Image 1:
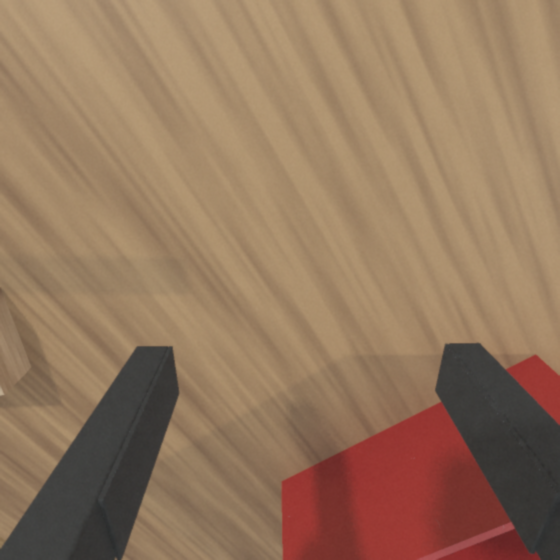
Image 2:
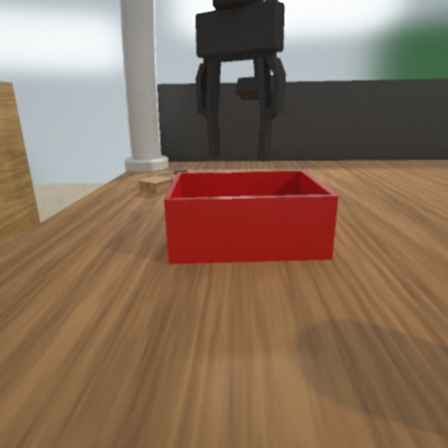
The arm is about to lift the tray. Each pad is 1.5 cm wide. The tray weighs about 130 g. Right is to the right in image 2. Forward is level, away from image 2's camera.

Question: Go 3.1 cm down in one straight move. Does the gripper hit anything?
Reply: No
